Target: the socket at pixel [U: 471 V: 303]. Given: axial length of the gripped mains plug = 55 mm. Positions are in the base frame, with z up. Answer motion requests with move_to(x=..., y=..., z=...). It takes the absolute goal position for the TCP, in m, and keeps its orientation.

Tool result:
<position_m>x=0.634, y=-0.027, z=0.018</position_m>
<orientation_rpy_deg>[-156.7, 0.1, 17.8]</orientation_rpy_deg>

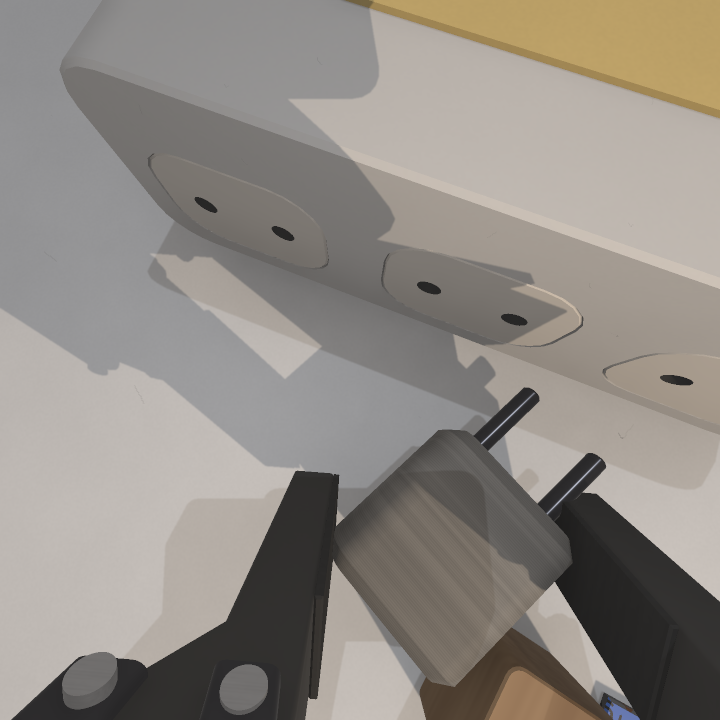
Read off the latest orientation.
[-156.7, 0.1, 17.8]
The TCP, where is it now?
x=0.634, y=-0.027, z=0.018
